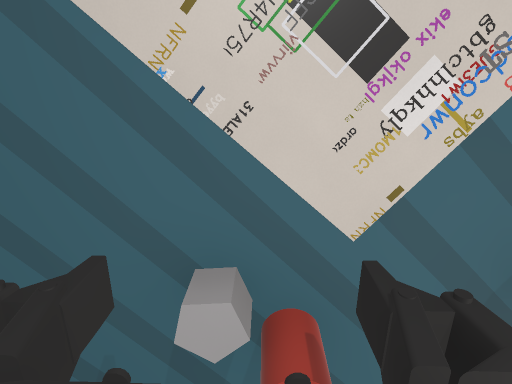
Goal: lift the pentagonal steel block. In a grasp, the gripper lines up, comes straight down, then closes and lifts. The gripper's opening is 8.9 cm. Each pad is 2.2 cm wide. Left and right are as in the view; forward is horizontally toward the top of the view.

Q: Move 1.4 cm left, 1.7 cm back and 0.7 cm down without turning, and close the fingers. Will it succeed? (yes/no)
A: no

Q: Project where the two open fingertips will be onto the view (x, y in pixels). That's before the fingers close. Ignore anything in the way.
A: (91, 309) and (314, 314)
